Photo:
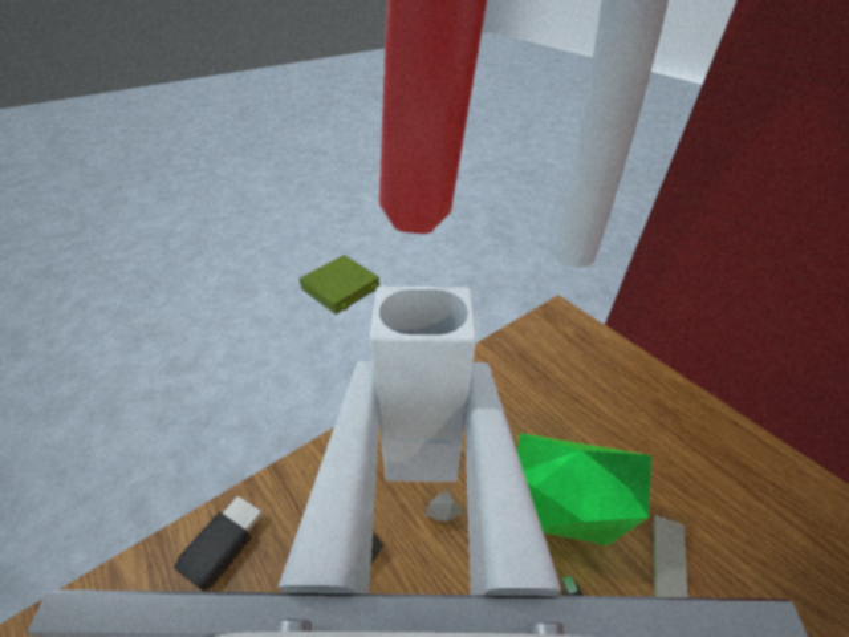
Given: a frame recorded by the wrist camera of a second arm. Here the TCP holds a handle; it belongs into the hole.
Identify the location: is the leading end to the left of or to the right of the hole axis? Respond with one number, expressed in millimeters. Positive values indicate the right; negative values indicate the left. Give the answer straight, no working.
-1.9
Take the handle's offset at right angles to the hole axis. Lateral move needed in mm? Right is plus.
1.9 mm
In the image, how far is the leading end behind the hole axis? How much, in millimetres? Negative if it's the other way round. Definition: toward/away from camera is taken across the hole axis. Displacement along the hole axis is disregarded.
-0.1
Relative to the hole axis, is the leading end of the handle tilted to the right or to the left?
left
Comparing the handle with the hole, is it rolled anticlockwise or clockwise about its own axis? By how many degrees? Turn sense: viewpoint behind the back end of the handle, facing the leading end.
0°
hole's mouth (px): (423, 310)
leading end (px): (413, 225)
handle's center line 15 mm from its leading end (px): (422, 137)
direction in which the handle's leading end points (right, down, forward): [-0.11, 0.72, 0.69]
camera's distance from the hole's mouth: 8.9 cm
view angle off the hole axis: 47°
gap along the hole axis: 20.1 mm
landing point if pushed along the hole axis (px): (414, 311)
